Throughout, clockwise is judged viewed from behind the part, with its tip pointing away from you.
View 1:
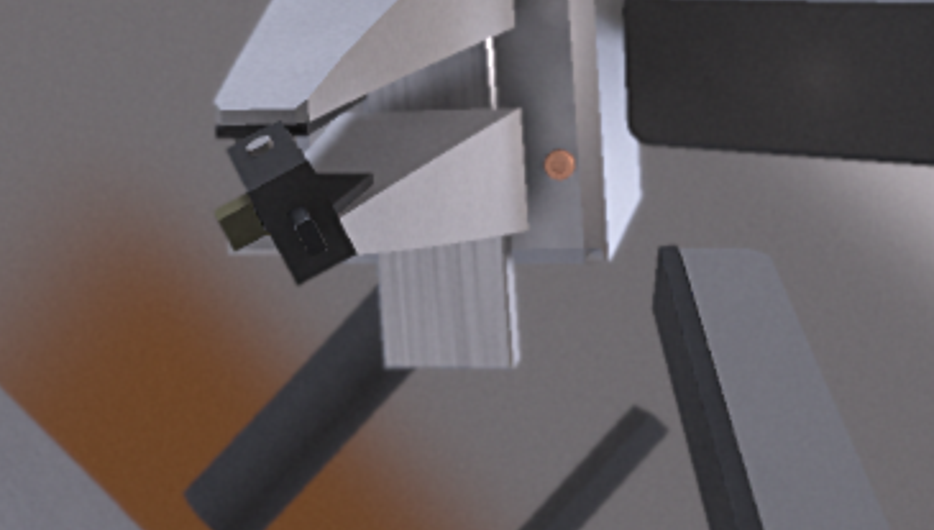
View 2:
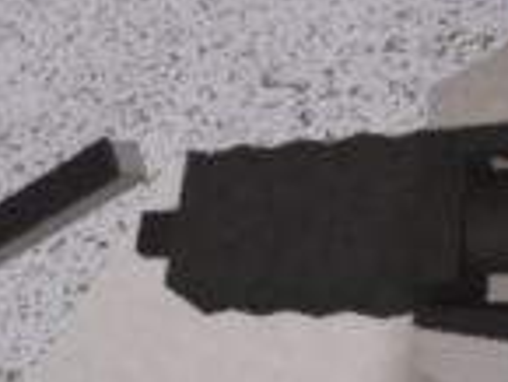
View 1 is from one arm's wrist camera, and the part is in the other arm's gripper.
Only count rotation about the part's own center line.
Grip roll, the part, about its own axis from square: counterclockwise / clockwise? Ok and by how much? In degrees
Clockwise, 22 degrees

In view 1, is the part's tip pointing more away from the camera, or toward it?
Toward
